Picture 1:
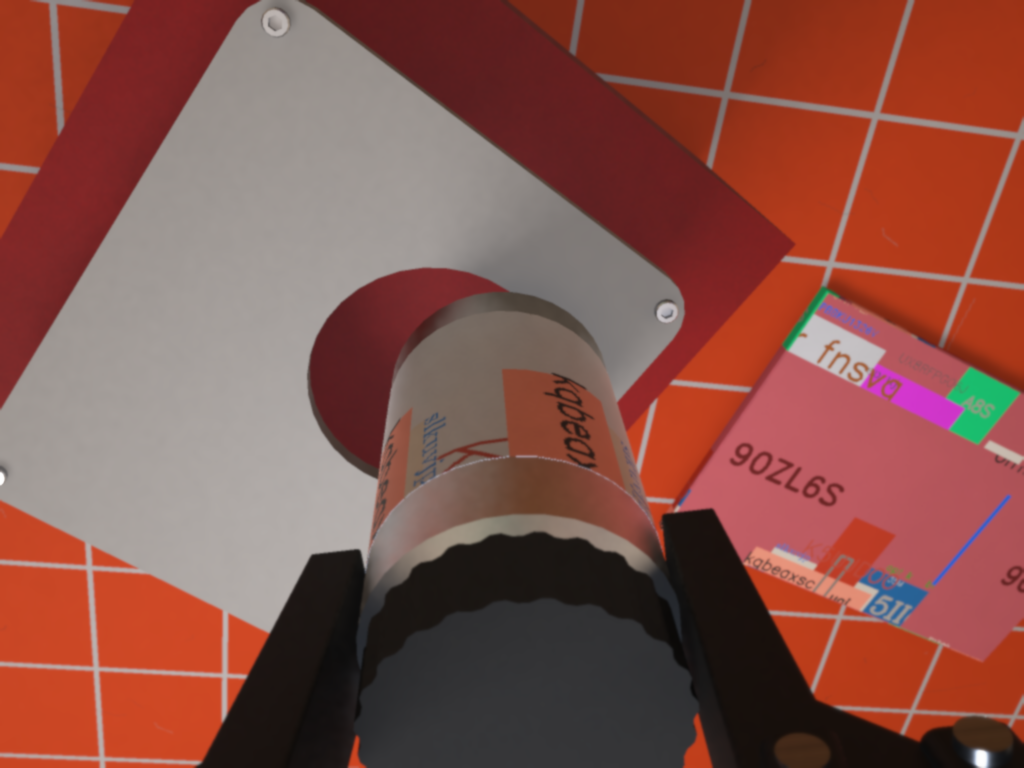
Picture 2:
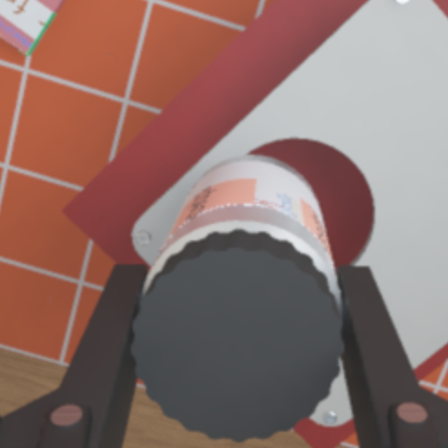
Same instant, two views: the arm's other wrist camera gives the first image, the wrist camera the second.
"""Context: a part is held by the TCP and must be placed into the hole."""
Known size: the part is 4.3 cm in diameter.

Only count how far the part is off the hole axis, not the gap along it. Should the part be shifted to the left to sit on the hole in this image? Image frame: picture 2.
No
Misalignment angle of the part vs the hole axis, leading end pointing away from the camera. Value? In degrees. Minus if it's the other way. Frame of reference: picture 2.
1
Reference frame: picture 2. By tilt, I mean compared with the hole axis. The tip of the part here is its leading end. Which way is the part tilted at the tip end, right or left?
Left
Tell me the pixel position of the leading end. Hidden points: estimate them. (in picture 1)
(500, 387)
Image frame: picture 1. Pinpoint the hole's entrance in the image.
(433, 385)
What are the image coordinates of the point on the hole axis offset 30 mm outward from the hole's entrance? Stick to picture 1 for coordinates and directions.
(433, 460)
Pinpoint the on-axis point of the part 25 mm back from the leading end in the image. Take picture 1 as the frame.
(505, 453)
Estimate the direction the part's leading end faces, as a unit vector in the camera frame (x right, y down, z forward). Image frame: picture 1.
[-0.05, -0.46, 0.88]
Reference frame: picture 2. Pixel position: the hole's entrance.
(295, 216)
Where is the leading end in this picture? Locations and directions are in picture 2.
(252, 221)
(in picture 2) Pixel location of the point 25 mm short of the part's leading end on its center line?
(249, 246)
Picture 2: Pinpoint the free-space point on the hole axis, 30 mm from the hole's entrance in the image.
(295, 247)
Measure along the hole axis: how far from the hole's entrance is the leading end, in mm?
6 mm
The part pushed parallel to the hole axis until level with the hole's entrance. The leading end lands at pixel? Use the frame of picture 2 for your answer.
(253, 215)
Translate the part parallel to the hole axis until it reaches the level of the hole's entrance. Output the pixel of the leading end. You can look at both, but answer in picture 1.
(498, 374)
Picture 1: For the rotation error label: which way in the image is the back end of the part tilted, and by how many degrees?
Left, 2°
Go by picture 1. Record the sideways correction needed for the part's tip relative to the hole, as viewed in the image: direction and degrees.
Left, 2°
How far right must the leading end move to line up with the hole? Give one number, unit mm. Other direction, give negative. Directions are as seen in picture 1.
-14
